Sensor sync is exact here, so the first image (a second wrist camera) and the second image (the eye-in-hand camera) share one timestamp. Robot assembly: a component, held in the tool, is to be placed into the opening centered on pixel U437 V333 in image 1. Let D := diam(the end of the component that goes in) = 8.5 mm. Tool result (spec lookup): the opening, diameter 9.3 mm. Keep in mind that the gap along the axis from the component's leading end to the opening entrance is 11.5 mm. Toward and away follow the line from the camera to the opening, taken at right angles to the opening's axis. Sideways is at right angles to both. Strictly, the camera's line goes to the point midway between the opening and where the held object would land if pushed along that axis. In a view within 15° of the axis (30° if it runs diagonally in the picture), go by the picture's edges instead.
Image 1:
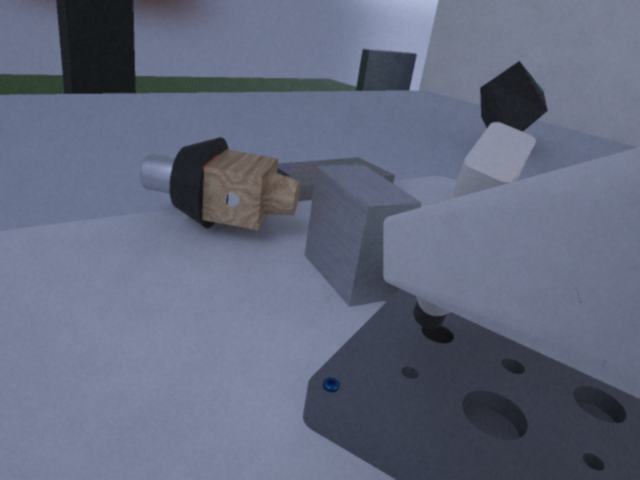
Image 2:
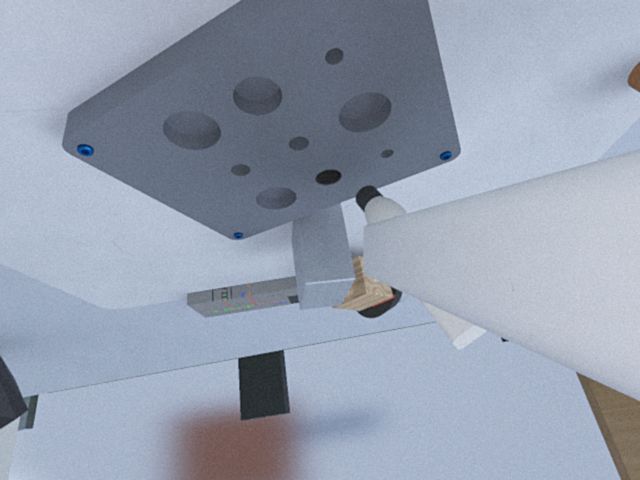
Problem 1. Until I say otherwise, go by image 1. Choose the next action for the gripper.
Tilt the component's rear end 5 deg to the left and 25 deg further from the camera, pivoting on its tip. Move the component 3.8 mm to the right and 11.0 mm further from the camera. Then slide it straight in.
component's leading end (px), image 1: (428, 315)
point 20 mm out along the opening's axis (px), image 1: (454, 275)
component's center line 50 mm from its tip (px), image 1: (487, 182)
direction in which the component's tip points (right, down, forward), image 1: [-0.06, 0.64, 0.77]
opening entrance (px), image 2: (328, 177)
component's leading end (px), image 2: (365, 195)
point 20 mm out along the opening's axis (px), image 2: (337, 225)
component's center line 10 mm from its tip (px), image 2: (380, 212)
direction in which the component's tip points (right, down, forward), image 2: [-0.41, -0.64, 0.66]
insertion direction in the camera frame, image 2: [-0.14, -0.89, 0.43]
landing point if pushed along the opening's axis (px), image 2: (359, 168)
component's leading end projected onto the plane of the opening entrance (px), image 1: (418, 349)
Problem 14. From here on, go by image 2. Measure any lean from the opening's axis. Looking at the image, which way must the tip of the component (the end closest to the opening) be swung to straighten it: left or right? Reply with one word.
right
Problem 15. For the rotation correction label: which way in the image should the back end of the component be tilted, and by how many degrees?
Left, 19°
